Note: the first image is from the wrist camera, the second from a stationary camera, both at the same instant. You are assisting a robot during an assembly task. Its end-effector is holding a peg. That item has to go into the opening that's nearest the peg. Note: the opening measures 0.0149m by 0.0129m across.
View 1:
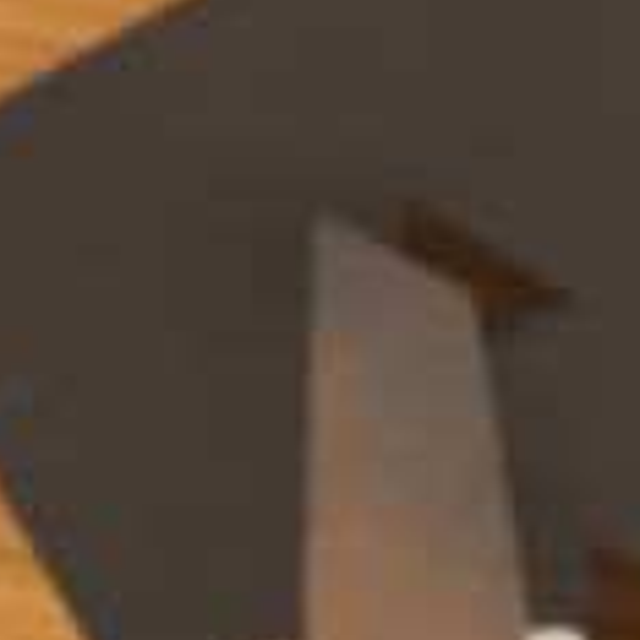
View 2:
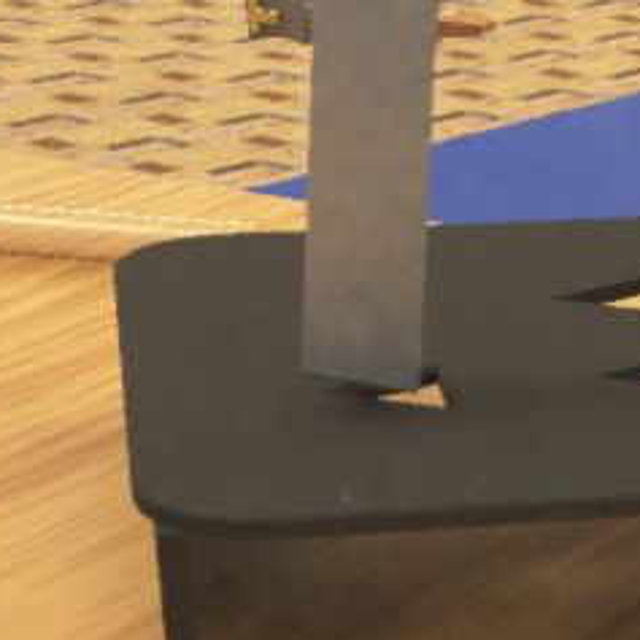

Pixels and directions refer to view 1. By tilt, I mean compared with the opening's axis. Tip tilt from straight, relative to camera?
2.4° toward the camera.

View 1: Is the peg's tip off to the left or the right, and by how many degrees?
The left, 5.7°

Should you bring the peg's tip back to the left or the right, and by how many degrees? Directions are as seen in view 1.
The right, 5.7°

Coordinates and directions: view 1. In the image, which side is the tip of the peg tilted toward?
Left

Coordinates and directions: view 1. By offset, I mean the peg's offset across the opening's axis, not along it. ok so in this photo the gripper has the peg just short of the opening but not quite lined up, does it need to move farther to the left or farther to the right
farther to the right

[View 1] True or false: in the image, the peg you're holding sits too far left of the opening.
True

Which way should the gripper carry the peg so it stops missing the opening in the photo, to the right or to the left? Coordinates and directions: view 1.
It should carry it to the right.
